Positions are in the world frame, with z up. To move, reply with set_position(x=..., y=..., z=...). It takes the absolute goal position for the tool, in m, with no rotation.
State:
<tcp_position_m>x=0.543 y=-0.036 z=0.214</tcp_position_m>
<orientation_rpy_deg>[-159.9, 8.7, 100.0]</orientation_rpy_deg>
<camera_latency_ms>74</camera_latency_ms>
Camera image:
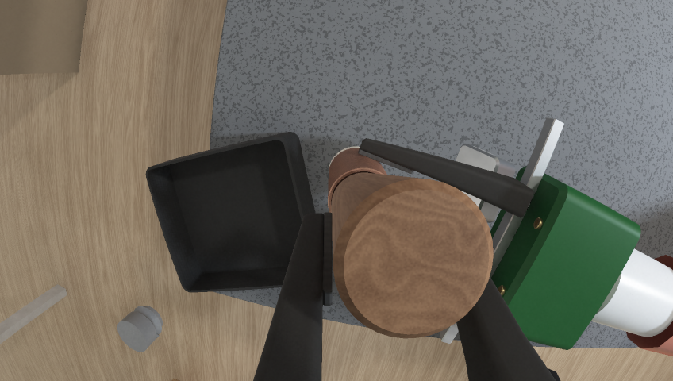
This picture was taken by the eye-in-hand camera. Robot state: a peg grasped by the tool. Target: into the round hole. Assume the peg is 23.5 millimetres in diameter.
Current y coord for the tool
-0.036 m

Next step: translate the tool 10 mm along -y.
set_position(x=0.543, y=-0.046, z=0.214)
